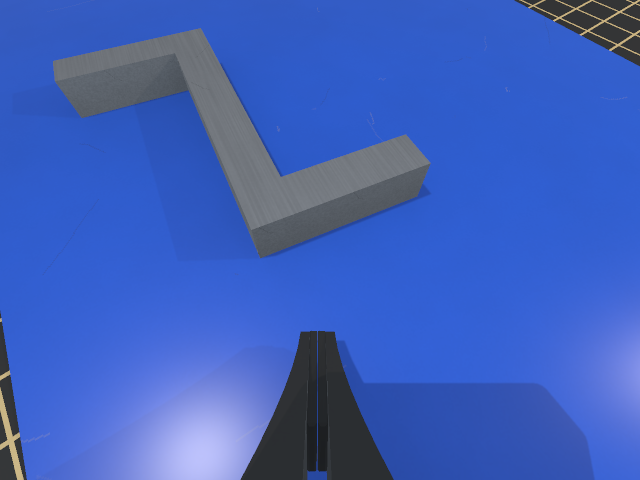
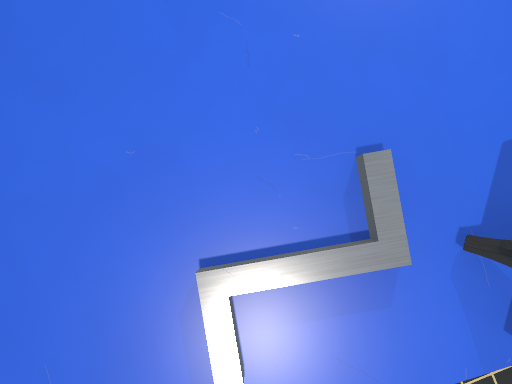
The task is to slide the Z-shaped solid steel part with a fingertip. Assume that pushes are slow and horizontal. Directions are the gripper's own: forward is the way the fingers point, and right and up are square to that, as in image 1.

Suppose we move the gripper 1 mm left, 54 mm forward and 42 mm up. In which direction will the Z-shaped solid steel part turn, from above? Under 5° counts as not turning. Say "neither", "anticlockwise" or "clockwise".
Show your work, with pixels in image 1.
The push goes from (317, 350) to (316, 163).
In image 1, it goes mostly up.
The center of mass is at (225, 125). Projected to the push's height, it's at (227, 132).
The push's line passes right of the center of mass.
Pushing up, right of the center of mass, turns it counterclockwise.
Answer: anticlockwise

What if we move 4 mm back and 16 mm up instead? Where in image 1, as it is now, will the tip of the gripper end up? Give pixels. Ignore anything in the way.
(317, 308)
